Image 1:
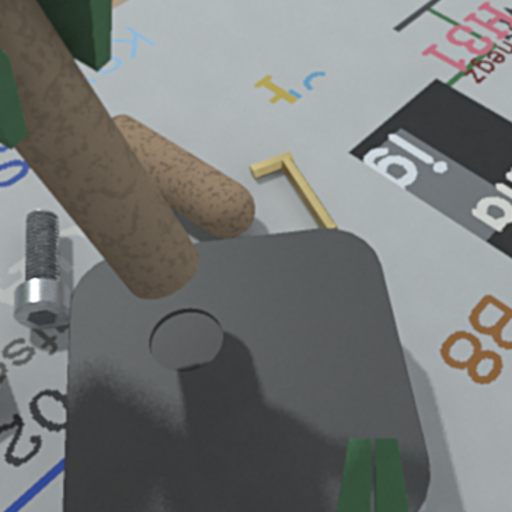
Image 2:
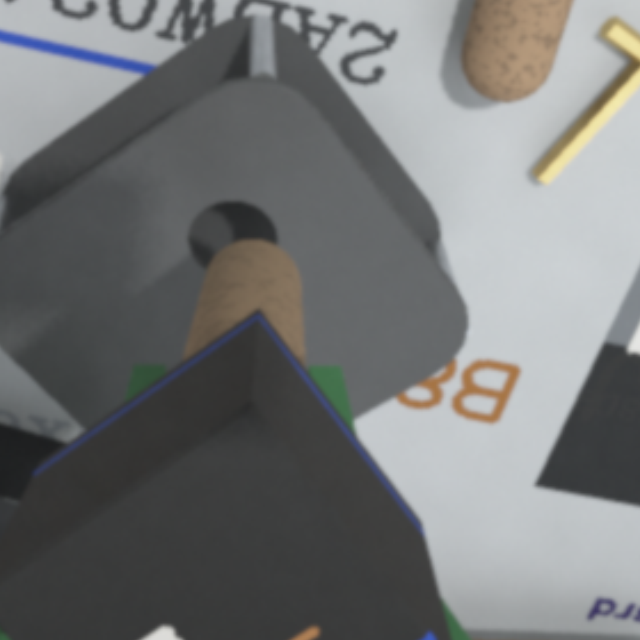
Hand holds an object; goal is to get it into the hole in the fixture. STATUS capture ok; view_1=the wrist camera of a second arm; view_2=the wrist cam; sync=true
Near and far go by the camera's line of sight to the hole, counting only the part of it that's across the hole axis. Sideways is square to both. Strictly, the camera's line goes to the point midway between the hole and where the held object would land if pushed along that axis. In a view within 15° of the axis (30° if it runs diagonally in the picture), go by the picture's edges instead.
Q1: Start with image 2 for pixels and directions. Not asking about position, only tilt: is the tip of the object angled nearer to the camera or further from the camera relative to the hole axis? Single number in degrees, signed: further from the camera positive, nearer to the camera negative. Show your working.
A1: Tip at (252, 286)
50 mm back along its center line: (240, 396)
If it were straight, that would be at (252, 495)
The difference has a component of 87.1 px nearer to the camera
At about 5.83 px/mm, that's 87.1 / 5.83 = 14.9 mm
Its tail end leans asin(14.9 / 50) = 17° that way, so its tip points further from the camera
Answer: +17
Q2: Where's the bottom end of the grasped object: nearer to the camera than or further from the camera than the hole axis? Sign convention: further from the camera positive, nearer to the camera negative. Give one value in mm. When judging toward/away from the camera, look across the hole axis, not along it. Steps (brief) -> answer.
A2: Image 2: tip at (252, 286), hole at (232, 240)
Image 1: tip at (163, 269), hole at (186, 338)
Let g be the gap along the axis, d the offset away from image 2's camera, and s the offset to the right in image 2
s ≈ 3.9 mm
In image 2 it looks 8.2 mm out along the axis: 0.52 g + 0.85 d - 0.02 s = 8.2
In image 1 it looks 16.7 mm out along the axis: 0.51 g - 0.66 d + 0.55 s = 16.7
Solving: g = 23.0 mm, d = -4.3 mm
Answer: -4.3
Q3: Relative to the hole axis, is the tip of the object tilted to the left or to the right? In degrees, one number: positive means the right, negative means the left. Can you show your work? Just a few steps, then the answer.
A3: Tip at (252, 286)
50 mm back along its center line: (240, 396)
If it were straight, that would be at (252, 495)
The difference has a component of 13.8 px to the left
At about 7.54 px/mm, that's 13.8 / 7.54 = 1.8 mm
Its tail end leans asin(1.8 / 50) = 2° that way, so its tip points to the right
Answer: +2
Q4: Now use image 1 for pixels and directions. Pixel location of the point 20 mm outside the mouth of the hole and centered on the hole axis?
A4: (171, 296)
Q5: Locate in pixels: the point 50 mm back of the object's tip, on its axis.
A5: (32, 88)
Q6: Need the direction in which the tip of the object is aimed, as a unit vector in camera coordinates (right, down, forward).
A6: [0.22, 0.61, 0.76]
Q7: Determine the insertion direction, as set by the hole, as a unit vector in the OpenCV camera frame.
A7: [-0.07, 0.55, 0.83]
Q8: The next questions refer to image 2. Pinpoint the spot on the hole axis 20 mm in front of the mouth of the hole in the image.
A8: (230, 297)
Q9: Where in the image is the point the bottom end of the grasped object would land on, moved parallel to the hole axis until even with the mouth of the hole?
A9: (252, 221)
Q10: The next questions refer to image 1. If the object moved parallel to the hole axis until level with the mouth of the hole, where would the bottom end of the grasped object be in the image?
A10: (180, 320)
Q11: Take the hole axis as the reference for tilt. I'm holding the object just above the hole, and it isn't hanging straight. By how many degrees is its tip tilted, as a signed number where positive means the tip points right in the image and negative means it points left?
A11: 13°
